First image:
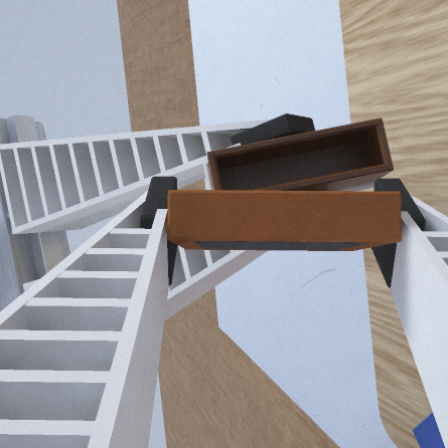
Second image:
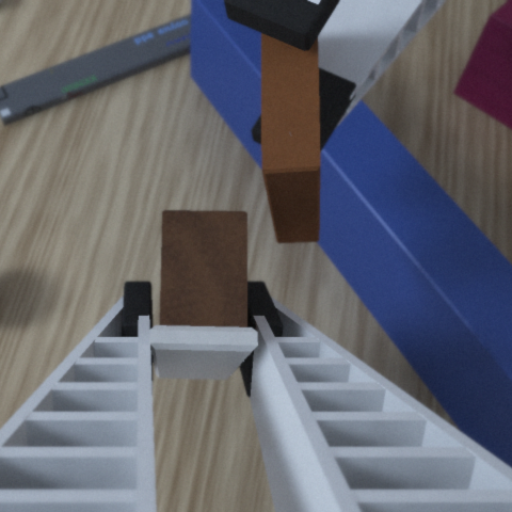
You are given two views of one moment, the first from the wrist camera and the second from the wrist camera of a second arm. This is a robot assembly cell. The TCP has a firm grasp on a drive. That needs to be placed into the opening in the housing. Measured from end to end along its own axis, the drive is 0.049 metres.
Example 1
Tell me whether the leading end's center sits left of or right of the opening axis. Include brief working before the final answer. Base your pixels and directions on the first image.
Leading end at (268, 232), opening at (300, 160)
Gap along the axis ≈ 3.7 mm
Pushed straight in, it lands at (267, 233)
Its miss has a component of 33.2 px left
Scale that way ≈ 3.84 px/mm
Offset = 33.2 / 3.84 = 8.6 mm
So: left

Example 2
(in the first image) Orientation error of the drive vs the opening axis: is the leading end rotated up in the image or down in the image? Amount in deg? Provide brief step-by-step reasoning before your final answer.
Leading end at (268, 232)
30 mm back along its center line: (276, 223)
If it were straight, that would be at (279, 222)
The difference has a component of 0.5 px down in the image
At about 4.8 px/mm, that's 0.5 / 4.8 = 0.1 mm
Its back end leans asin(0.1 / 30) = 0° that way
So: 0°

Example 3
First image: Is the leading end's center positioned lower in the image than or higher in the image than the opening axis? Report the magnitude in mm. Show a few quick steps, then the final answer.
Leading end at (268, 232), opening at (300, 160)
Gap along the axis ≈ 3.7 mm
Pushed straight in, it lands at (267, 233)
Its miss has a component of 73.2 px down in the image
Scale that way ≈ 3.8 px/mm
Offset = 73.2 / 3.8 = 19.3 mm
So: lower, 19.3 mm

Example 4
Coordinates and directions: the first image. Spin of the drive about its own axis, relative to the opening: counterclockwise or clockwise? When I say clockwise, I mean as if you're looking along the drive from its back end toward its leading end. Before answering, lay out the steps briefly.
Across its leading end, its midline runs from (188, 232) to (349, 233)
Matched to the opening, that would run from (189, 248) to (348, 217)
So it's rolled about 12° clockwise
So: clockwise

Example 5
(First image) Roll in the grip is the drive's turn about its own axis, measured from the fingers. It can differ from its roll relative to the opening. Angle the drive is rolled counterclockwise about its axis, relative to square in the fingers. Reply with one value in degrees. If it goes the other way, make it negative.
0

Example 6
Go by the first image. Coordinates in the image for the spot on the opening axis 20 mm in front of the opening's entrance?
(310, 145)

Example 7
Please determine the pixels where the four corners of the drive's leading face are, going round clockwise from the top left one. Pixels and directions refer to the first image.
(188, 216), (349, 217), (349, 249), (188, 247)

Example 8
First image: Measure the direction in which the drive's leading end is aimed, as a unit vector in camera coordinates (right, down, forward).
[0.03, 0.09, 1.00]

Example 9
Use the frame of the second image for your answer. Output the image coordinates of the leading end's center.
(294, 212)

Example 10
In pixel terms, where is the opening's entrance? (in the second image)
(198, 249)

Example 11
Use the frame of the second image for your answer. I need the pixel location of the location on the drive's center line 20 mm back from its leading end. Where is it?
(293, 112)

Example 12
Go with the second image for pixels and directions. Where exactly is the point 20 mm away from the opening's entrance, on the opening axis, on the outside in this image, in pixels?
(199, 156)

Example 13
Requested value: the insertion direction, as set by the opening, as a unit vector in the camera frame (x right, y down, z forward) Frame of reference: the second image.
[-0.03, 0.98, -0.20]

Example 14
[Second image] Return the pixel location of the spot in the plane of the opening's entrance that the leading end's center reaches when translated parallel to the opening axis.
(295, 232)
